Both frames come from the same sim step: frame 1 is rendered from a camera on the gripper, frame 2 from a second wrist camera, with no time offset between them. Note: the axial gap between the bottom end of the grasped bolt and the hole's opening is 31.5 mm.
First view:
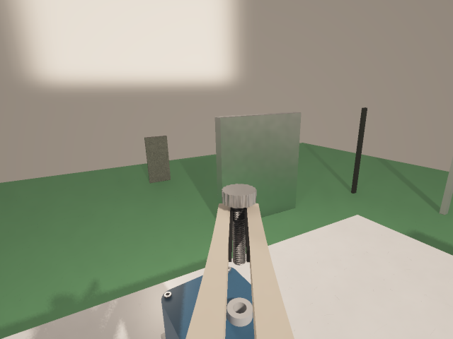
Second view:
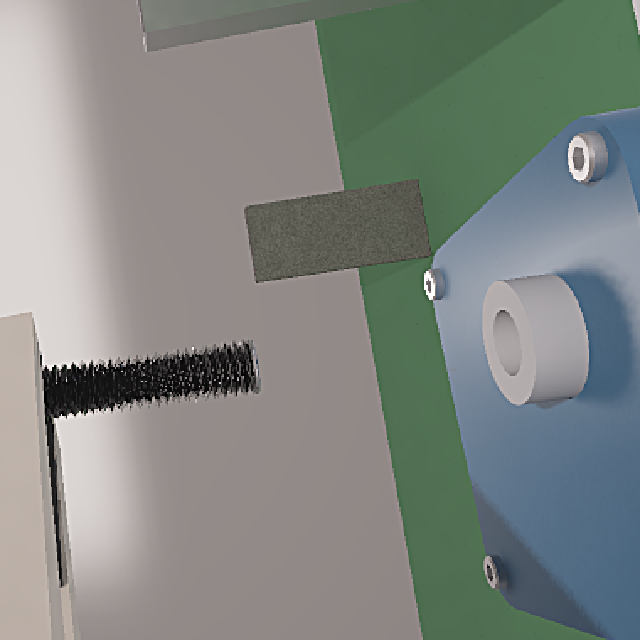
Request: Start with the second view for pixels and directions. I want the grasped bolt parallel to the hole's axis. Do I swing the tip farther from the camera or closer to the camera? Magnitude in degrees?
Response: 0°
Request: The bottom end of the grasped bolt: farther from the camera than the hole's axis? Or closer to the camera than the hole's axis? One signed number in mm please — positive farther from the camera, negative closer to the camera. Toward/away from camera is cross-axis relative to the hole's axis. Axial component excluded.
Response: 3
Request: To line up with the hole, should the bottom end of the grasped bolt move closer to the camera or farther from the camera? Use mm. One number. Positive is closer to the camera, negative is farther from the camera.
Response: 3
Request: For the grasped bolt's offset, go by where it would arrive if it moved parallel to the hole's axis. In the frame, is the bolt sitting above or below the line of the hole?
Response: Above
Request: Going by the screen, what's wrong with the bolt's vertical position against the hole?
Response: It's high
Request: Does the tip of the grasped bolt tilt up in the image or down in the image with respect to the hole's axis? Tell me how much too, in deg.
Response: 0°
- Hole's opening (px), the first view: (239, 307)
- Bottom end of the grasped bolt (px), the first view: (239, 261)
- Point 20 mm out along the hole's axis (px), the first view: (239, 281)
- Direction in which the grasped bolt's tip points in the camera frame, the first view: [0.02, 0.96, 0.28]
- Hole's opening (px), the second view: (507, 342)
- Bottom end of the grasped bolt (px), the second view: (255, 366)
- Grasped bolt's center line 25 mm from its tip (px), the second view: (76, 389)
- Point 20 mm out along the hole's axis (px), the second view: (347, 364)
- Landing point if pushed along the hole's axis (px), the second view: (496, 333)
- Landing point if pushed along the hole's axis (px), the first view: (239, 303)
